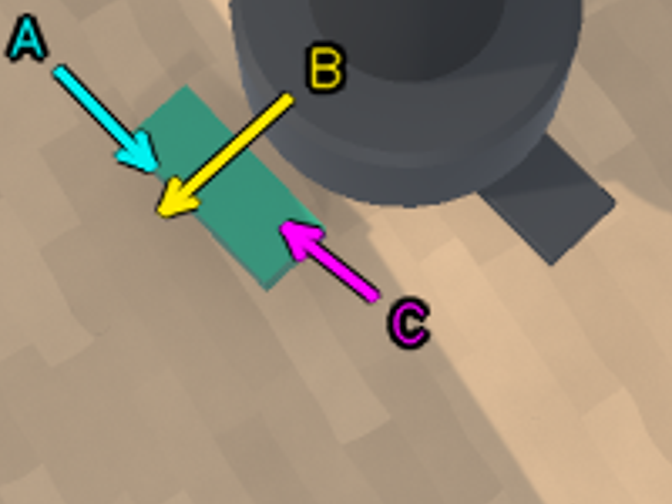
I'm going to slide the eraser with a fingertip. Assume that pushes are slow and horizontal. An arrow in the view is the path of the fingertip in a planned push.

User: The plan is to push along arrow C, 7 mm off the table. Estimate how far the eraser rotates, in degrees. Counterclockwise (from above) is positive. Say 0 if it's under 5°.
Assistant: 0
